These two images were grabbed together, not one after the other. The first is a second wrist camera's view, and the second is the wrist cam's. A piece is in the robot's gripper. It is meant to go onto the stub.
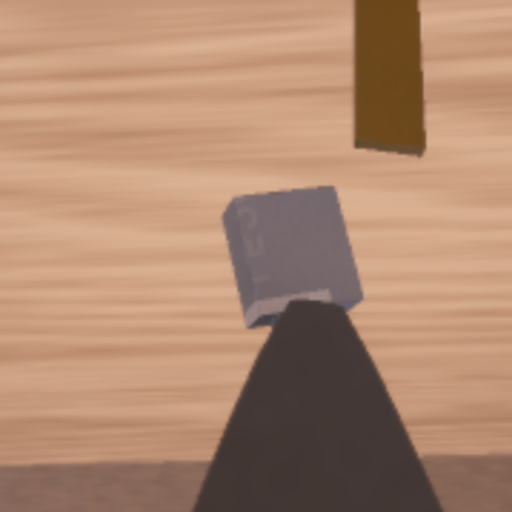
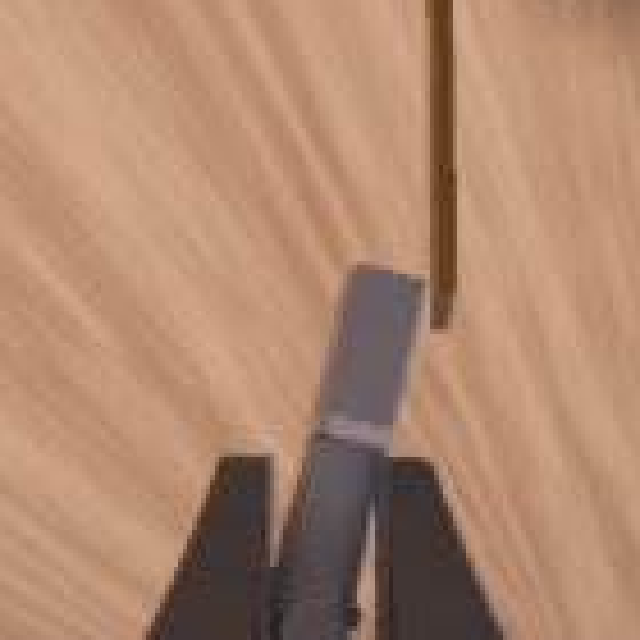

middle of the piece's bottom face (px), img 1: [277, 199]
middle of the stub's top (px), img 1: [389, 150]
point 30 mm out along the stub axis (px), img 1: [395, 412]
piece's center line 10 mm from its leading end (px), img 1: [298, 285]
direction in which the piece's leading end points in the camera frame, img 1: [-0.24, -0.92, 0.30]
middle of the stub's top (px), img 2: [443, 310]
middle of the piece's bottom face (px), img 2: [382, 285]
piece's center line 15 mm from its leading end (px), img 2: [339, 470]
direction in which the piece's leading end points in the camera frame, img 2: [0.22, -0.97, -0.02]
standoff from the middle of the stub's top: 4.1 mm
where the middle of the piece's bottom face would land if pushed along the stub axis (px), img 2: [382, 238]
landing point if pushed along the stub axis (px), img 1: [279, 168]
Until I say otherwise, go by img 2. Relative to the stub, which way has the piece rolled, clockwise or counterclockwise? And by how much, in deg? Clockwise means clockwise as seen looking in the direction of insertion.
6° clockwise
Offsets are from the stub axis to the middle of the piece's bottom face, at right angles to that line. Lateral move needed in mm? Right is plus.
5.1 mm
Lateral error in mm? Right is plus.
-5.1 mm
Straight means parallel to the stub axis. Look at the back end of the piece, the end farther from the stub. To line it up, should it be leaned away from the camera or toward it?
Toward it
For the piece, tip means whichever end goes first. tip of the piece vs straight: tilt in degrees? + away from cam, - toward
-17°
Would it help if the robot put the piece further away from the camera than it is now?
Yes
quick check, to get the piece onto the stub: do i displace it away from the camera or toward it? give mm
away from the camera, 11.7 mm
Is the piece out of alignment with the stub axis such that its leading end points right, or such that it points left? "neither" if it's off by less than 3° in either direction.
right
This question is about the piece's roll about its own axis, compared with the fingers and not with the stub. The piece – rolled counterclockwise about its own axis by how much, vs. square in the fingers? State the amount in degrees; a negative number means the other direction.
-4
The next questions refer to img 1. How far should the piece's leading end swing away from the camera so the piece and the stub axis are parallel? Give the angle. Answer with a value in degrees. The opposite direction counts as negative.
16
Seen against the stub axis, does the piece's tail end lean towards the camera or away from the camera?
away
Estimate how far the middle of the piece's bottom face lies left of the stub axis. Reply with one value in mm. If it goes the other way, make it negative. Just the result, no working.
12.1
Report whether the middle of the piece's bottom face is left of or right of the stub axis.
left
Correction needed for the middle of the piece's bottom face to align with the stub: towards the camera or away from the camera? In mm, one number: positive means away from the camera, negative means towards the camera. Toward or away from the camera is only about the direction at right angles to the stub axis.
-3.8
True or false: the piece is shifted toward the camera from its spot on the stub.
False
